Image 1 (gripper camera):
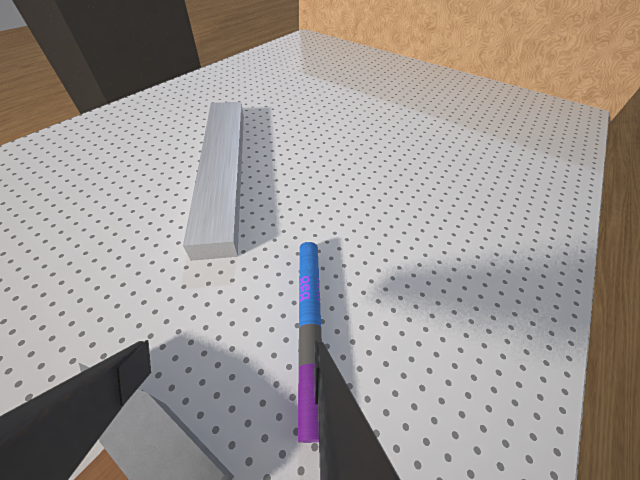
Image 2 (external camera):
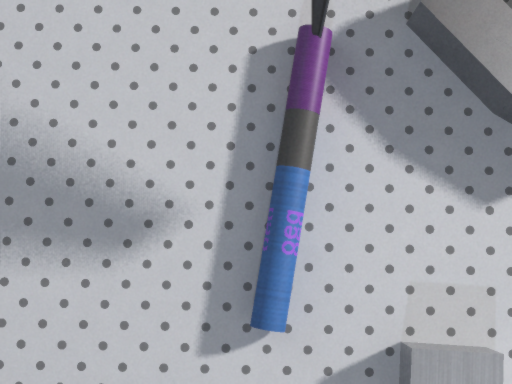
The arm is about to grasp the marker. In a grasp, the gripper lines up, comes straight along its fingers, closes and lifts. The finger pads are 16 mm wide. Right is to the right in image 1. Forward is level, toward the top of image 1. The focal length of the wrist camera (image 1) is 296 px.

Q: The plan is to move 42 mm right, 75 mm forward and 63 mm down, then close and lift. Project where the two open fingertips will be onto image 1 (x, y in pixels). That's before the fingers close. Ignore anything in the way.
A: (273, 285) and (366, 286)

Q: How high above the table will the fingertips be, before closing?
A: 12 mm

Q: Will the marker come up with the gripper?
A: Yes.
